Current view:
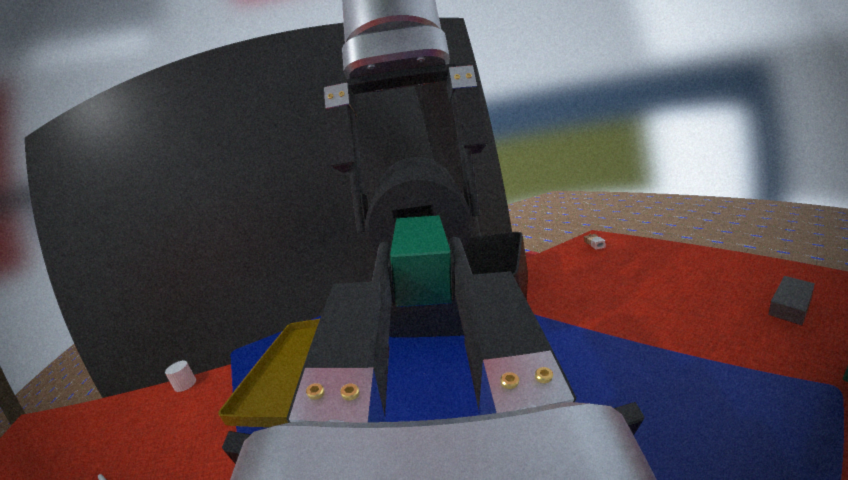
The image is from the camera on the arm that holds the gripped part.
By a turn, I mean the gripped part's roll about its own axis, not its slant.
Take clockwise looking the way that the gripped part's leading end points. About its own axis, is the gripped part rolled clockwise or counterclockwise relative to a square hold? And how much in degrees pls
0°
